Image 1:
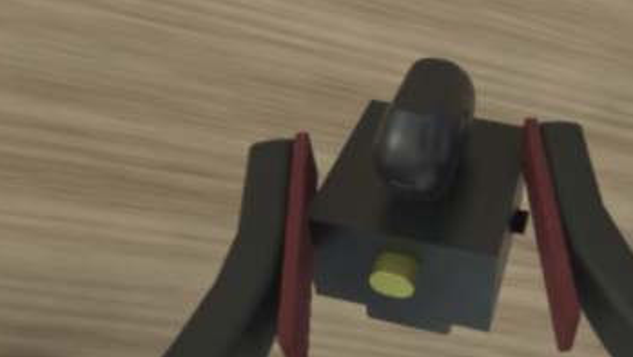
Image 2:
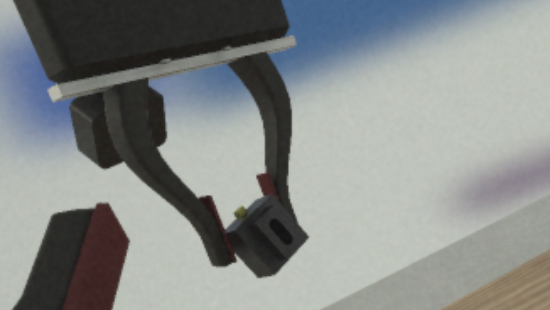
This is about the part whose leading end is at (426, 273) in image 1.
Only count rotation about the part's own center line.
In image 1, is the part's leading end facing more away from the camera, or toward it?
Away

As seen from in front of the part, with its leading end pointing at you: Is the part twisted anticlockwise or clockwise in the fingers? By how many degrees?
19° anticlockwise
